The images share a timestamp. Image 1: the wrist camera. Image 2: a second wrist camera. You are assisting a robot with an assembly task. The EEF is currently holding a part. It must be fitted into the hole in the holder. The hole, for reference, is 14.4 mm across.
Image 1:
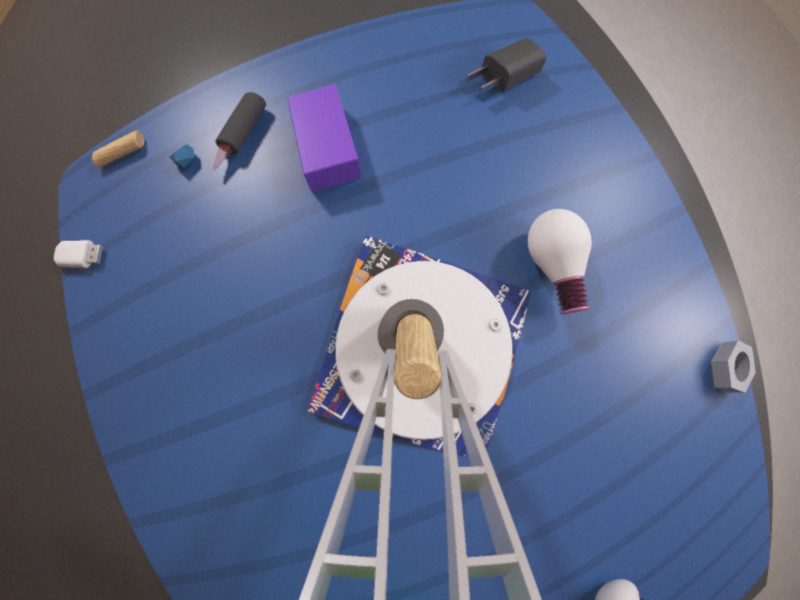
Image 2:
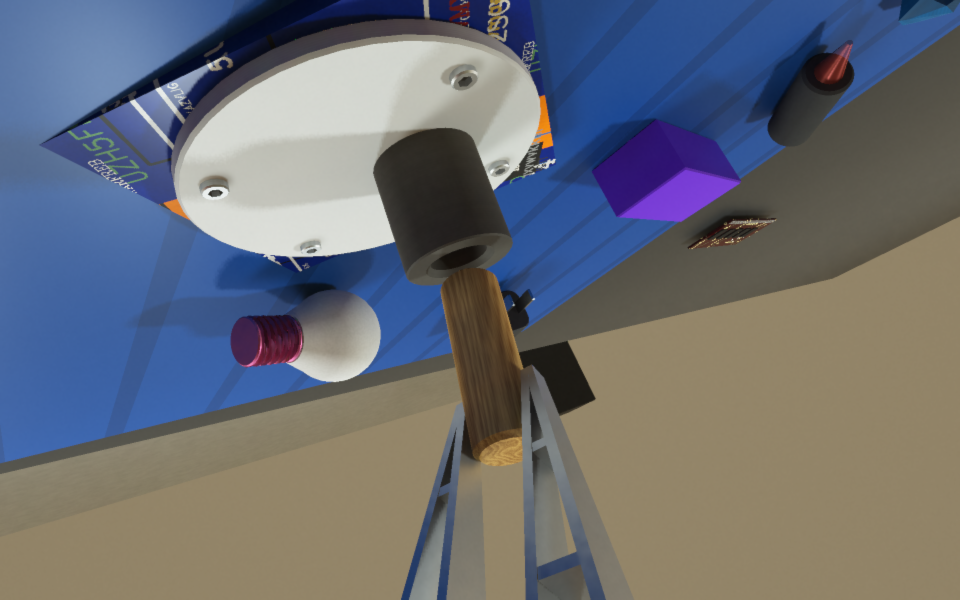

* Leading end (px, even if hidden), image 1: (414, 330)
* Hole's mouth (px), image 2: (460, 262)
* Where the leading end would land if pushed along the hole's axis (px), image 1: (412, 331)

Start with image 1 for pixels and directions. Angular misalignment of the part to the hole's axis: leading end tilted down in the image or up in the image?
Up

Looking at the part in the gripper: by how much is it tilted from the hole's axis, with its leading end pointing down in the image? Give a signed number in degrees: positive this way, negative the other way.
-24
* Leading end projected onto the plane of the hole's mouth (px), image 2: (460, 262)
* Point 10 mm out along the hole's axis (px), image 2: (474, 299)
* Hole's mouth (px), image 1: (412, 330)
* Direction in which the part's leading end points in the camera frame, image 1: [0.02, -0.25, 0.97]
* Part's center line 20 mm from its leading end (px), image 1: (415, 349)
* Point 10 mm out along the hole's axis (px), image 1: (415, 329)
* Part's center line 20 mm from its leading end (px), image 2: (485, 353)
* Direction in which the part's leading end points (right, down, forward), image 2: [-0.18, -0.75, 0.64]

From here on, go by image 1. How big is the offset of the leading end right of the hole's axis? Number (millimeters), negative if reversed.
0.0
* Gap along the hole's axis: 6.1 mm
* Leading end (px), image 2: (468, 284)
